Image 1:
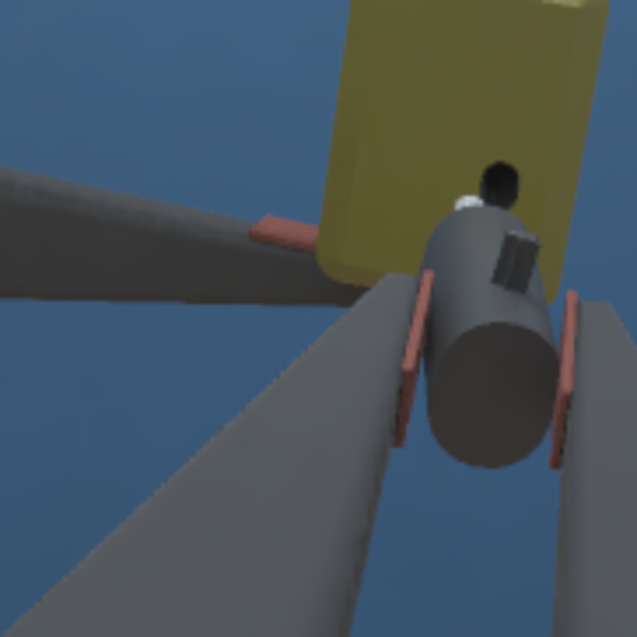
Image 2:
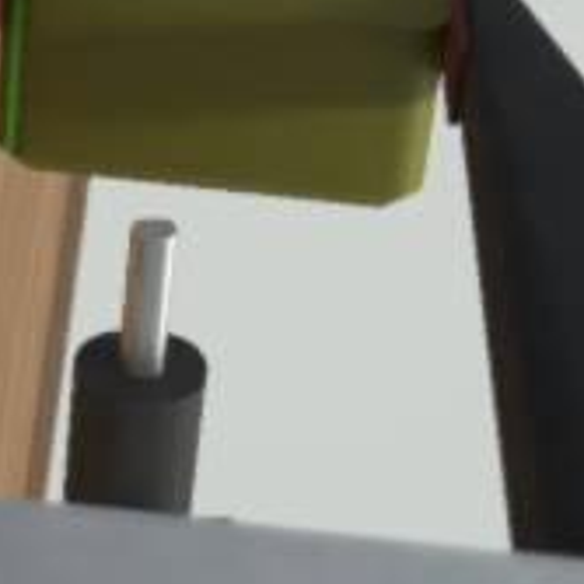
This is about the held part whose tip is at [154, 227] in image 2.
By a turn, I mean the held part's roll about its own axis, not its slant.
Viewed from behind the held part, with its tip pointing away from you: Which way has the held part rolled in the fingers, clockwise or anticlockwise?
clockwise
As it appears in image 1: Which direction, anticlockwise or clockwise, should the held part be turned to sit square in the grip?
anticlockwise
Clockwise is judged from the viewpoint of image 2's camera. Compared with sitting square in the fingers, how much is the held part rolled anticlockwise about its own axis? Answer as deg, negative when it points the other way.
+8.7
